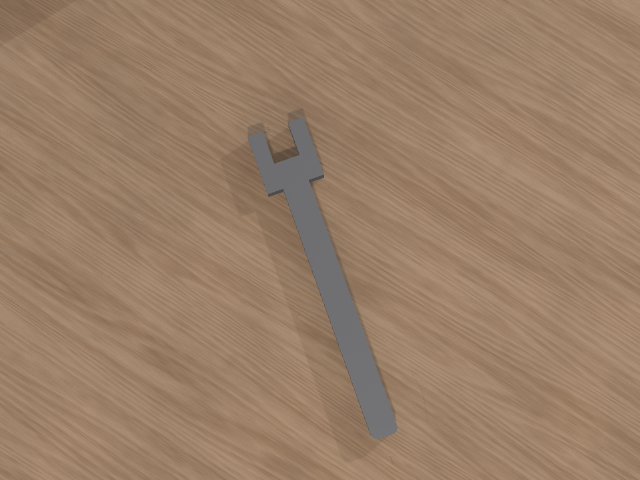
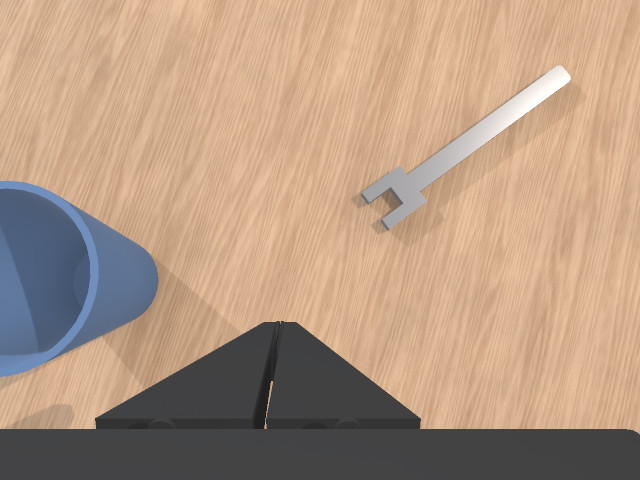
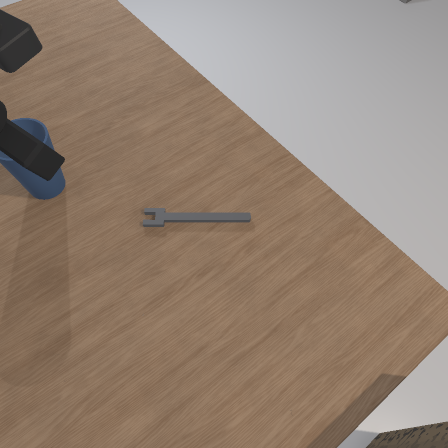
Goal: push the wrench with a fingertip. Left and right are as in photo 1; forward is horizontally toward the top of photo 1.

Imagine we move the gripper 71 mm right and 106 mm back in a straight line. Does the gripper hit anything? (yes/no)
no
